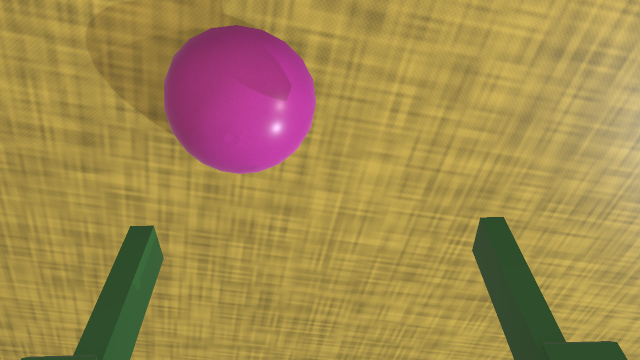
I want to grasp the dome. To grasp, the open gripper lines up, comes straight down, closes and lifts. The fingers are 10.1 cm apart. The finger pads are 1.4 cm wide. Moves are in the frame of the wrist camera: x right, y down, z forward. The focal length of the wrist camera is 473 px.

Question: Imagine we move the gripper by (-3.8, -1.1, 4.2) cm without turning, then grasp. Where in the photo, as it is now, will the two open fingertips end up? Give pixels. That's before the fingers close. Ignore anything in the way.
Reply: (103, 198) and (349, 192)

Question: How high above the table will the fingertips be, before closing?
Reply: 1.8 cm

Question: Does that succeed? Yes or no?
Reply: No

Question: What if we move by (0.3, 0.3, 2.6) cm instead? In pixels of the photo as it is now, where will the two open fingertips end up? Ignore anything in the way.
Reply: (191, 237) and (460, 230)
